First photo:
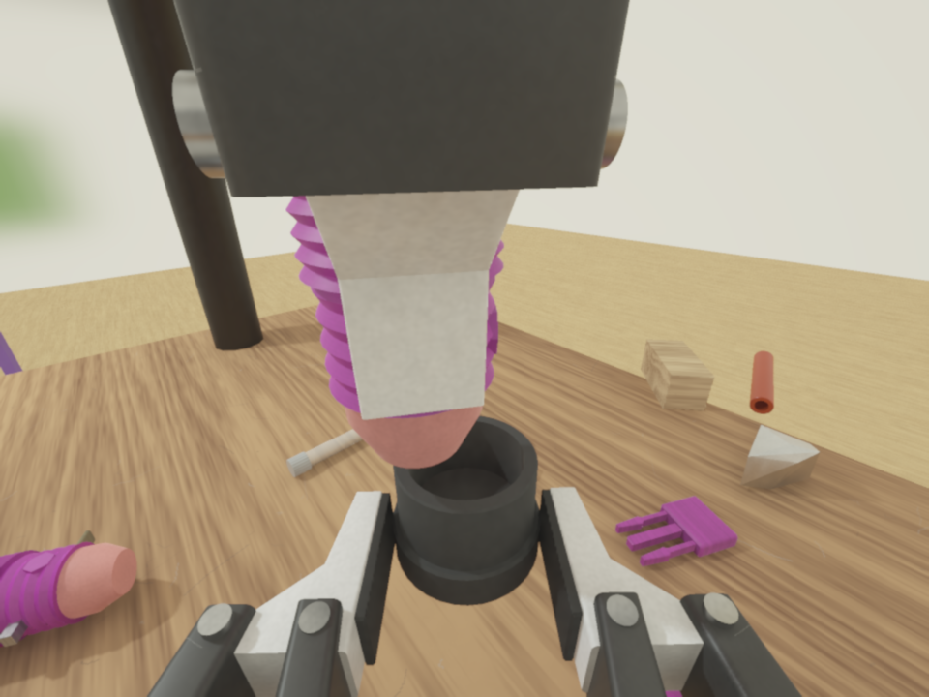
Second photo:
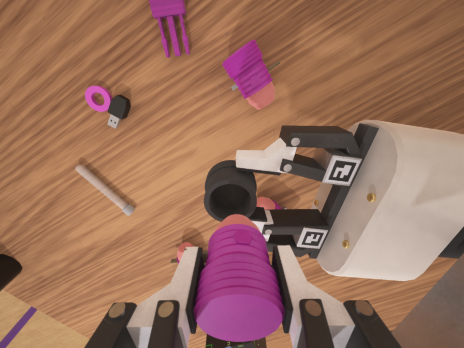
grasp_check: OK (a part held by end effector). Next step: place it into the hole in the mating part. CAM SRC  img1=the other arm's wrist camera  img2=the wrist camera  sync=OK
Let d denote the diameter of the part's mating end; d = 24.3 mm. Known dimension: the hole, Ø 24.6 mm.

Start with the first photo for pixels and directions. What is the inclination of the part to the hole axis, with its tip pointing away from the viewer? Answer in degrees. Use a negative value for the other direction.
0
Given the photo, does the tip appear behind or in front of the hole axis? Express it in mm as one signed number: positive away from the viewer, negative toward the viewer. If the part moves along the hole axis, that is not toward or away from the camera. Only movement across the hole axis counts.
-4.3
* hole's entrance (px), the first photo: x=465, y=455
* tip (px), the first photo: x=418, y=438
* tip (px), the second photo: x=236, y=226
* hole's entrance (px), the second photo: x=230, y=203
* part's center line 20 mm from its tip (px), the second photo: x=237, y=256
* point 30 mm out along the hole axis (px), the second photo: x=229, y=243
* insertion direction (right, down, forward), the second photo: [0.01, -0.44, 0.90]
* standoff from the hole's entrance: 8.4 mm
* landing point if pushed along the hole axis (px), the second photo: x=236, y=216
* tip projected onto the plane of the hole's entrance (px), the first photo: x=421, y=472
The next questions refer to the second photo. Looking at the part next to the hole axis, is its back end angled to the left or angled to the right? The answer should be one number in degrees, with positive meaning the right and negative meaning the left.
0
